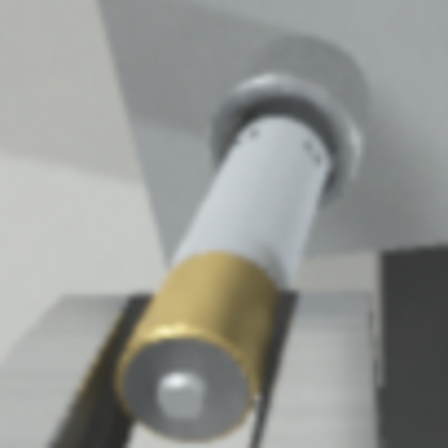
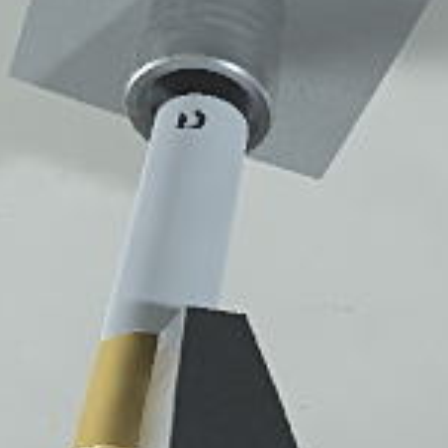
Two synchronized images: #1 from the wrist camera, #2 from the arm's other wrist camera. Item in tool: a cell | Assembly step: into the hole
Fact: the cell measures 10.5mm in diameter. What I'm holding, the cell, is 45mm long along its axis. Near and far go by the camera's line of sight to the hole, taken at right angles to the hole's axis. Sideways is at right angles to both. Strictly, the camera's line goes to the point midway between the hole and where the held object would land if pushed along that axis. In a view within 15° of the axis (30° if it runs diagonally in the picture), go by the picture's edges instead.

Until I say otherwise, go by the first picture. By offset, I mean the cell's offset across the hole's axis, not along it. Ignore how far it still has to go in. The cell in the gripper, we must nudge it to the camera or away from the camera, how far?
To the camera, 0.7 mm.
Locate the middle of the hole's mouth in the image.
(282, 149)
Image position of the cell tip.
(280, 160)
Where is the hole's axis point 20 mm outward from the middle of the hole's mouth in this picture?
(250, 227)
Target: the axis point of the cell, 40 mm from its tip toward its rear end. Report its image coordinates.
(198, 360)
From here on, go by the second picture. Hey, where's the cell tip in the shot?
(202, 125)
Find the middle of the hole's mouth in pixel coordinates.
(197, 113)
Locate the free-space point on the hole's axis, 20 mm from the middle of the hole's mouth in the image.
(167, 253)
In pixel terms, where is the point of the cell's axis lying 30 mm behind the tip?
(154, 350)
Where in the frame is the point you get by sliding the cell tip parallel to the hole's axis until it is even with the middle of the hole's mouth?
(203, 116)
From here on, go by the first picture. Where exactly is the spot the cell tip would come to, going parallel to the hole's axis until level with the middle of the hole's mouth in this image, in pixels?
(282, 156)
